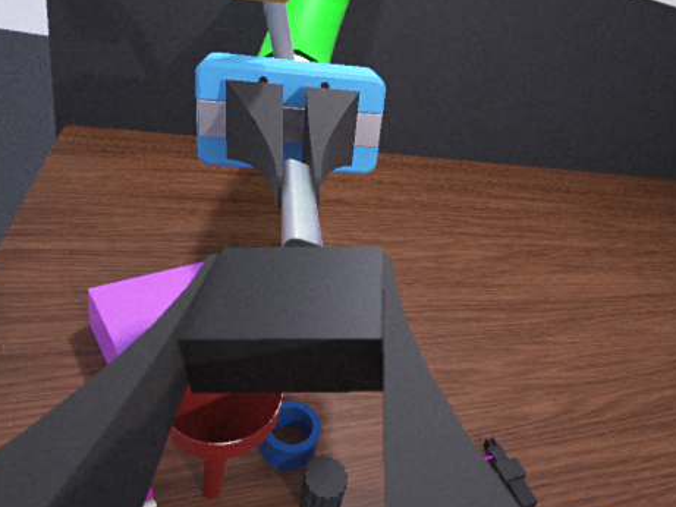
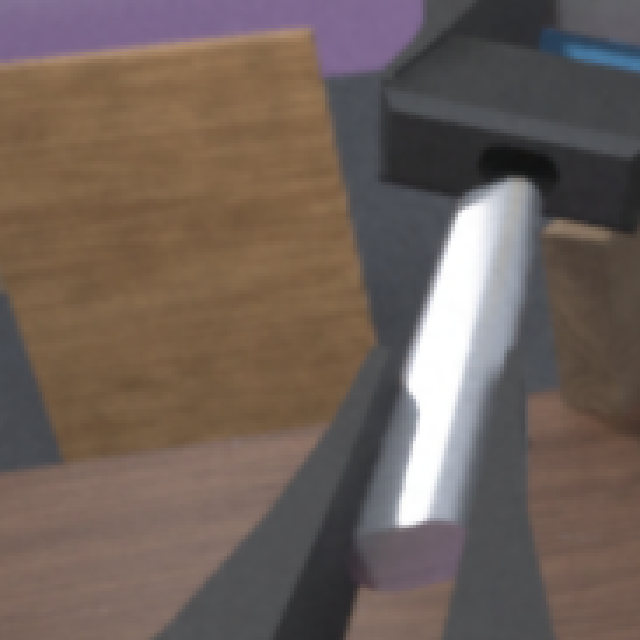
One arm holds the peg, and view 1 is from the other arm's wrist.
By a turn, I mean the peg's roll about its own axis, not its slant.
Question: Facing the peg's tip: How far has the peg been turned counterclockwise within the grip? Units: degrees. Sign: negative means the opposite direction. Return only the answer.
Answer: -19

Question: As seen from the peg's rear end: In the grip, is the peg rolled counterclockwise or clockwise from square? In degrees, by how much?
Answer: 19 deg counterclockwise

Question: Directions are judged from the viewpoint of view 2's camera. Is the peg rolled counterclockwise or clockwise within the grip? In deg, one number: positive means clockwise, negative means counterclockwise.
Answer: -19

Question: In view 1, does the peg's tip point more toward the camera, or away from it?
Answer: Toward

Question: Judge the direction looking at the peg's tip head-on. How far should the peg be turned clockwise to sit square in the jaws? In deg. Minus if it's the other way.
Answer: -19
